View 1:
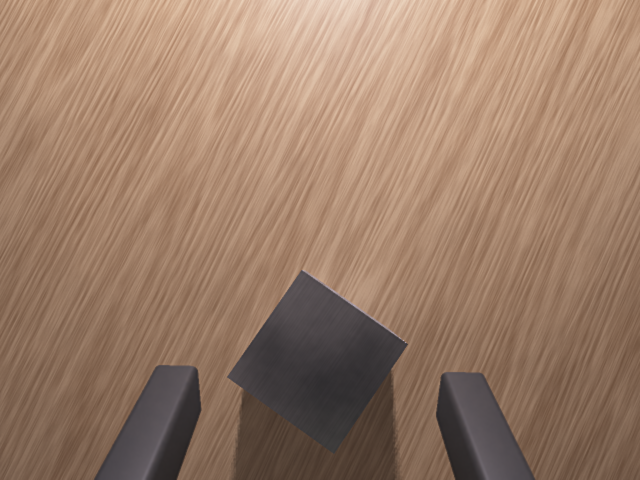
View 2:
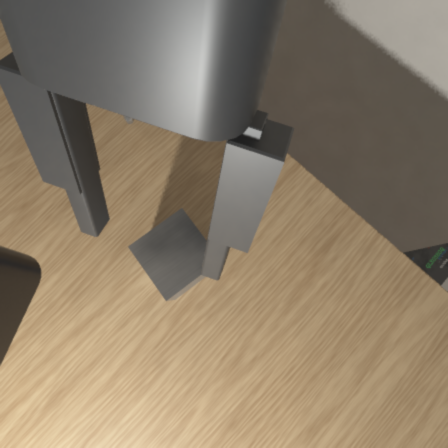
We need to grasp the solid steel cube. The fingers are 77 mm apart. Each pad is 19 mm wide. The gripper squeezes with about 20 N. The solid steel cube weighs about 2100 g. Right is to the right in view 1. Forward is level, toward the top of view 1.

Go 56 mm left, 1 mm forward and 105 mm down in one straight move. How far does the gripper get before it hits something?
About 90 mm
